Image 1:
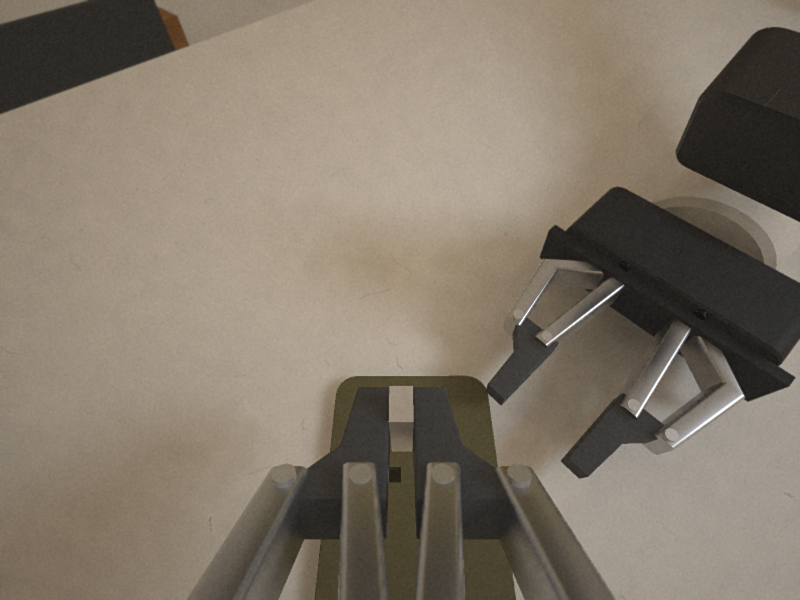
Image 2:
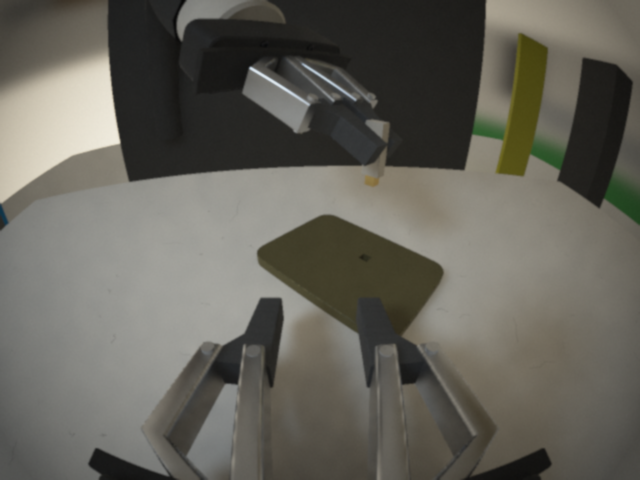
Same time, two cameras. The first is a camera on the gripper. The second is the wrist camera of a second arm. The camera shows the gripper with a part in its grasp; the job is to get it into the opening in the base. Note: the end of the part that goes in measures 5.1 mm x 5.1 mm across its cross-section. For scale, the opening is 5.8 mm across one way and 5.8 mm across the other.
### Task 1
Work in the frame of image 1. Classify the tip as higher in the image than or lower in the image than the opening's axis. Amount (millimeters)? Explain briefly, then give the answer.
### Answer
Tip at (402, 440), opening at (393, 474)
Gap along the axis ≈ 46.9 mm
Pushed straight in, it lands at (402, 474)
Its miss has a component of 0.2 px toward the bottom of the picture
Scale that way ≈ 2.63 px/mm
Offset = 0.2 / 2.63 = 0.1 mm
Answer: 0.1 mm lower

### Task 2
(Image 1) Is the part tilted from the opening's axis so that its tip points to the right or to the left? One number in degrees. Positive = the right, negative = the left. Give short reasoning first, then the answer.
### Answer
Tip at (402, 440)
30 mm back along its center line: (401, 405)
If it were straight, that would be at (401, 405)
The difference has a component of 0.8 px to the left
At about 4.05 px/mm, that's 0.8 / 4.05 = 0.2 mm
Its tail end leans asin(0.2 / 30) = 0° that way
Answer: 0

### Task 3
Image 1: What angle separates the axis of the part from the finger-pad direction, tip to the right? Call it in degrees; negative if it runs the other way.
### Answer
1
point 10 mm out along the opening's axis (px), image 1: (393, 468)
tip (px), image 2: (371, 184)
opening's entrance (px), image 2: (365, 257)
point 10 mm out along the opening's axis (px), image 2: (367, 243)
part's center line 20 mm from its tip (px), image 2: (375, 145)
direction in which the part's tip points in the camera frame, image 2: [-0.02, 0.83, 0.55]
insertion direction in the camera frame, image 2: [-0.02, 0.83, 0.56]
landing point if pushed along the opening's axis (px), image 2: (361, 260)
